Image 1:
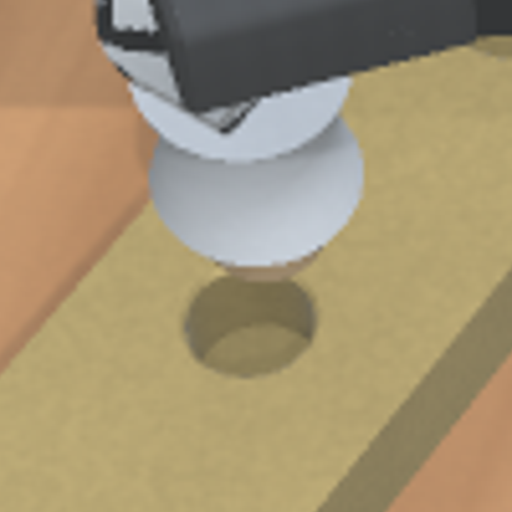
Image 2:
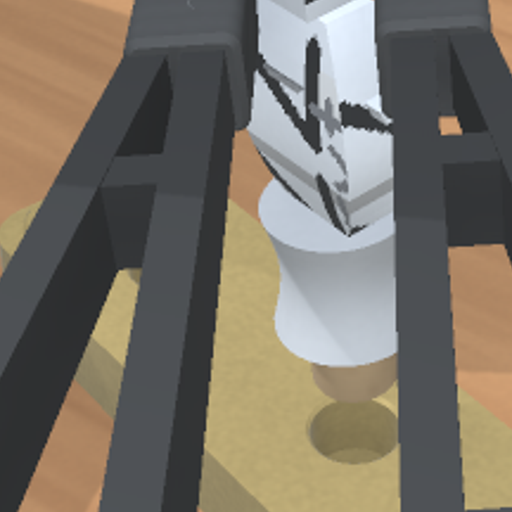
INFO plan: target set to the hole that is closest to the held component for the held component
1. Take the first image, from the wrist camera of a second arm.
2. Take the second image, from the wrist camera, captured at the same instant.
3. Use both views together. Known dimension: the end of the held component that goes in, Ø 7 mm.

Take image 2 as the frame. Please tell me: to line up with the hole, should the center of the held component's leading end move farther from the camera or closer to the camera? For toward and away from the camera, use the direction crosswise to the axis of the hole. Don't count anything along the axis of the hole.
farther
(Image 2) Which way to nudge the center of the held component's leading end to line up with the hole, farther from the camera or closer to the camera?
farther
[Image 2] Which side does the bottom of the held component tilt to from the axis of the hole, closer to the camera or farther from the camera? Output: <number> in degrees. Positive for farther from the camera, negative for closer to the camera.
0
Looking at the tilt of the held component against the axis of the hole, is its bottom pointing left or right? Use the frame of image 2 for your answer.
right
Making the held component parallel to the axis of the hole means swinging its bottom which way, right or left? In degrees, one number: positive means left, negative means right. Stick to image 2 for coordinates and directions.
5
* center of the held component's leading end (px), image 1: (265, 232)
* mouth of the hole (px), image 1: (249, 319)
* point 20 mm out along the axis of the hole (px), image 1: (210, 114)
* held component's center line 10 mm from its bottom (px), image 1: (251, 139)
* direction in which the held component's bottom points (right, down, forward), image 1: [-0.08, 0.44, 0.89]
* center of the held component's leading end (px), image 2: (356, 372)
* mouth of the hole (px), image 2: (355, 427)
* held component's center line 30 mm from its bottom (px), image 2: (322, 59)
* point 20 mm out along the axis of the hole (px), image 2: (355, 238)
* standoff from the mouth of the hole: 8 mm
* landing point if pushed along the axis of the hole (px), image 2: (356, 443)
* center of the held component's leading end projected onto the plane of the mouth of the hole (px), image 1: (279, 309)
